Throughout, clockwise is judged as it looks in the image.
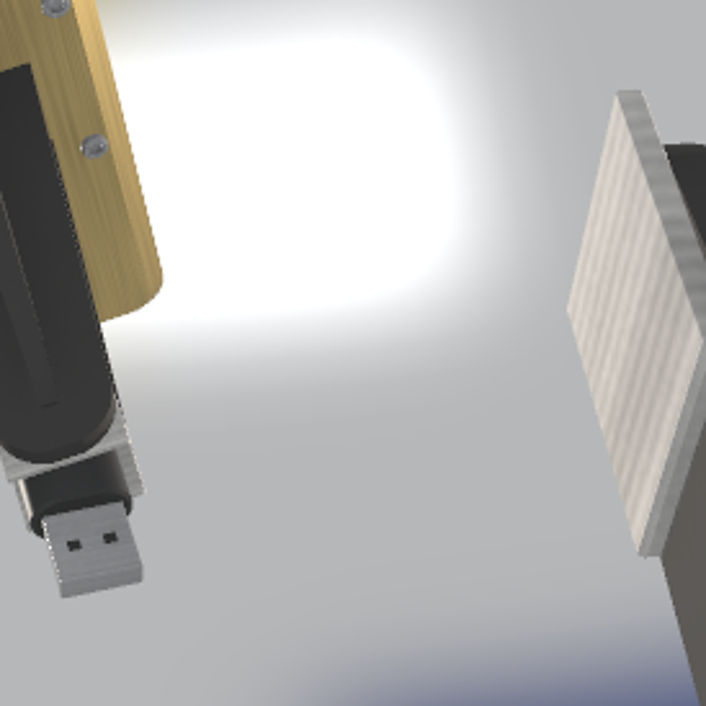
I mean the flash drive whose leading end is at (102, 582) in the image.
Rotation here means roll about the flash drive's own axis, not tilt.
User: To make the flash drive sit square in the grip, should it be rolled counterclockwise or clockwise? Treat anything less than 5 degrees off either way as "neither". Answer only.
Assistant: Counterclockwise
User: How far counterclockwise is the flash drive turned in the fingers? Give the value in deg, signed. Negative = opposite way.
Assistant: -10
